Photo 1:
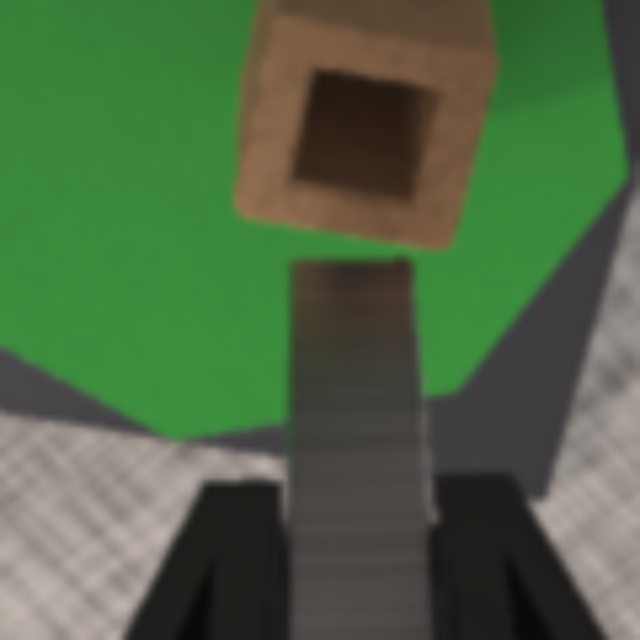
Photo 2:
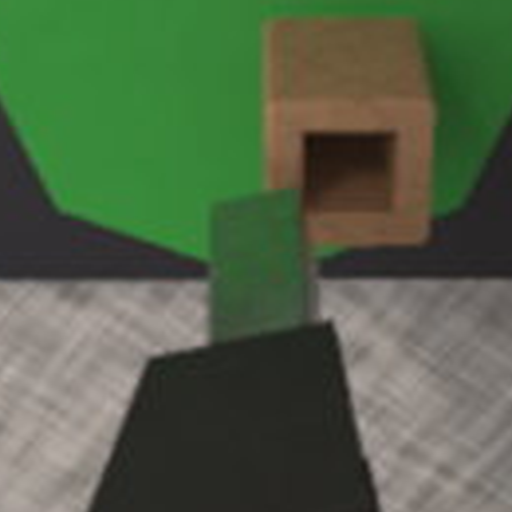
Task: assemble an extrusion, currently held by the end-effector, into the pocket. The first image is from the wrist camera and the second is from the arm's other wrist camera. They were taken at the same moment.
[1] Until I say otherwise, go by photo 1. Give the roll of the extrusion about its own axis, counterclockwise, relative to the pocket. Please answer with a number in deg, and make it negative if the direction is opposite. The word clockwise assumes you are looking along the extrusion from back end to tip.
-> 13
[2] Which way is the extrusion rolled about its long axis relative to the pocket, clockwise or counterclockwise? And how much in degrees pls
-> Counterclockwise, 13 degrees
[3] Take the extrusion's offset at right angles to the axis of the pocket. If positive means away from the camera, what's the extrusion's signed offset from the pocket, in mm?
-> +10 mm
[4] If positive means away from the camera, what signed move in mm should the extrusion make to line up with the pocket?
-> -10 mm
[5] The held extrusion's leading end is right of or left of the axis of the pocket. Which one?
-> Left
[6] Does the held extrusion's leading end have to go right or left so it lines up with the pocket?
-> Right
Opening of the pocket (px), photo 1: (365, 137)
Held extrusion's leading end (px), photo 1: (352, 313)
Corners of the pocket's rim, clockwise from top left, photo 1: (315, 68), (441, 91), (414, 204), (290, 183)
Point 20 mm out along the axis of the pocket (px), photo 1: (372, 252)
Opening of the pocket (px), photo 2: (349, 175)
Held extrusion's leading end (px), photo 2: (263, 234)
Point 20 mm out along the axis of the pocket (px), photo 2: (359, 265)
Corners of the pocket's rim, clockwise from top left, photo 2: (303, 134), (397, 133), (394, 215), (302, 216)
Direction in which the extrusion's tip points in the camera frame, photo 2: [-0.03, -0.46, 0.89]
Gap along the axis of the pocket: 12 mm
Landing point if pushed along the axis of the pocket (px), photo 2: (262, 181)
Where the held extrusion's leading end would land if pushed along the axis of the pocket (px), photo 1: (349, 244)
